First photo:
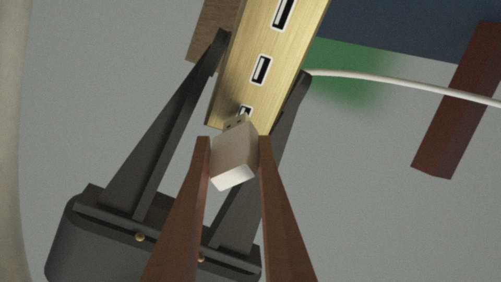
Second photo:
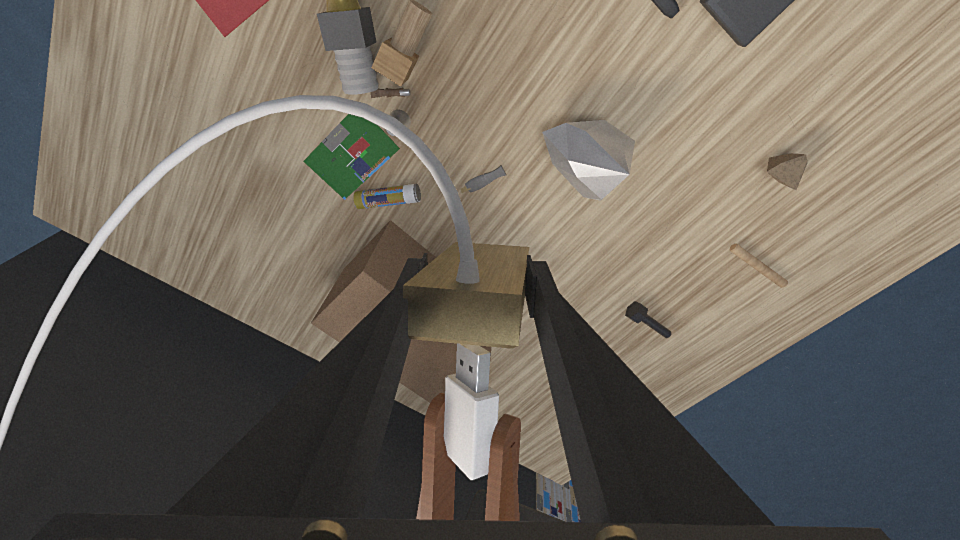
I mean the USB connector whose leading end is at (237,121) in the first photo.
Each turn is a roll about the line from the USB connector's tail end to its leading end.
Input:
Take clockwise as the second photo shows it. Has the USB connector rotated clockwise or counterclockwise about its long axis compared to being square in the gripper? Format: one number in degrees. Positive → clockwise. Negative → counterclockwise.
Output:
29

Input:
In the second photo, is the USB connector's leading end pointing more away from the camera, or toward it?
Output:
toward

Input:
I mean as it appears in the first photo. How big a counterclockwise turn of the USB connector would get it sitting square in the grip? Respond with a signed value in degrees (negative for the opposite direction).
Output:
-29

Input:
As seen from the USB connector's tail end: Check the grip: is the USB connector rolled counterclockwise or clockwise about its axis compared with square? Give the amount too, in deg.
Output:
counterclockwise, 29°

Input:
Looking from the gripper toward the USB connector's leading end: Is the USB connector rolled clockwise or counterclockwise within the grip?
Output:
counterclockwise
